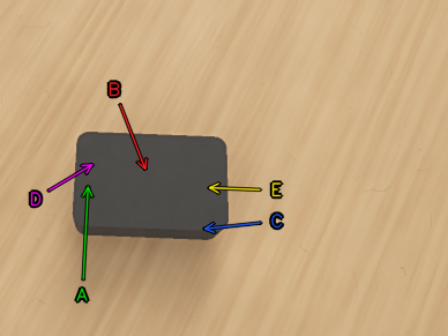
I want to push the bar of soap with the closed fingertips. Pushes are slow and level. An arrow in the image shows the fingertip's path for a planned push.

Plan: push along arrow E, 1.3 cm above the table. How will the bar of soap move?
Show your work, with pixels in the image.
The push goes from [260, 189] to [209, 187].
In the image, it goes mostly left.
The center of mass is at [149, 186].
The push's line passes through the center of mass.
Pushing left, through the center of mass, slides it with almost no turn.
Answer: It slides along with almost no turn.
